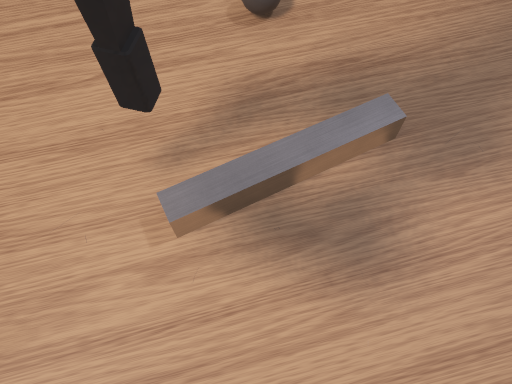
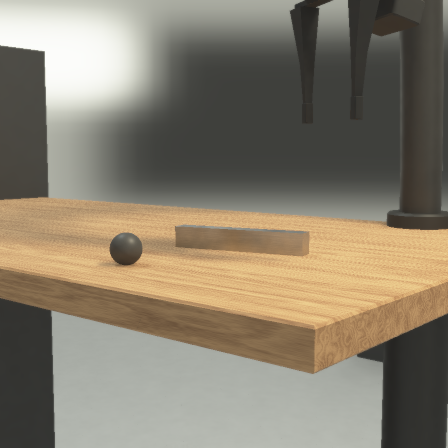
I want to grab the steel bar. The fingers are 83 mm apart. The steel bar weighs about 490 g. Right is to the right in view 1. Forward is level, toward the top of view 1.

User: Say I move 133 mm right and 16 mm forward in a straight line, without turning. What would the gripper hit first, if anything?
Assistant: Nothing
